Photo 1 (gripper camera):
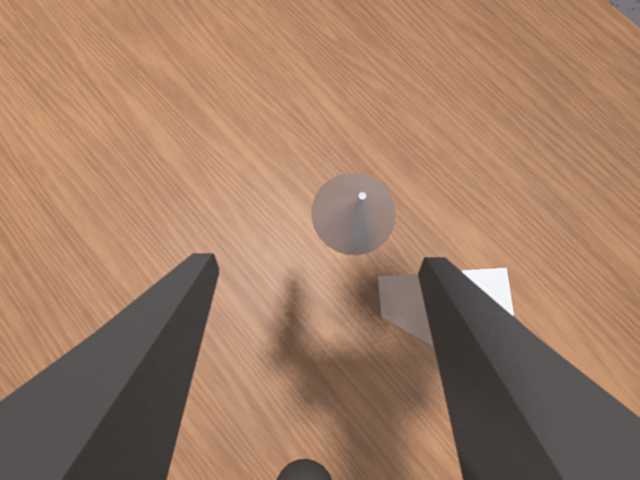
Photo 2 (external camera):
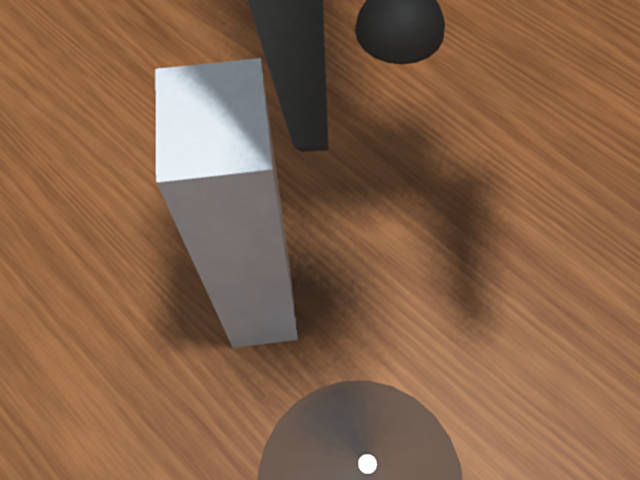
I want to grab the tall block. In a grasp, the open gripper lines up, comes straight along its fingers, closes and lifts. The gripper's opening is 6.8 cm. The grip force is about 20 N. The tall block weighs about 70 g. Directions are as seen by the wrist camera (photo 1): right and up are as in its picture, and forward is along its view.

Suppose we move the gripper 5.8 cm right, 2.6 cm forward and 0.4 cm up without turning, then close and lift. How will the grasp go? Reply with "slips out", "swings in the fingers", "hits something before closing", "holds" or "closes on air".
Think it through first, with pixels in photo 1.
Open fingertips: [376, 246] and [535, 249]
Their height above the table: 9.5 cm
Way in: clear.
The fingers overlap it by 3.0 cm from their tips.
Width at the pads: 2.5 cm
Once gripped, the pads press on it head-on.
Weight: about 70 g
Center of mass: [422, 300]
The pads can hold that.
Answer: holds

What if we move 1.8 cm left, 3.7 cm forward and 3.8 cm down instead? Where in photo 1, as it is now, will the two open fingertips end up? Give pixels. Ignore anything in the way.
[208, 336] and [354, 338]

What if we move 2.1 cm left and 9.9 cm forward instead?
[239, 250] and [337, 251]

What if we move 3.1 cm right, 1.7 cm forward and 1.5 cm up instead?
[311, 220] and [483, 223]

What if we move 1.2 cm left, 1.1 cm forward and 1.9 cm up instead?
[195, 206] and [378, 210]

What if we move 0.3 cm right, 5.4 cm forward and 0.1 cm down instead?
[261, 255] and [389, 257]

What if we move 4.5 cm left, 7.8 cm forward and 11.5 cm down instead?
[190, 438] and [301, 439]

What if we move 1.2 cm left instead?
[182, 261] and [386, 264]

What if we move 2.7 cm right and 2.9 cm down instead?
[296, 348] and [500, 352]
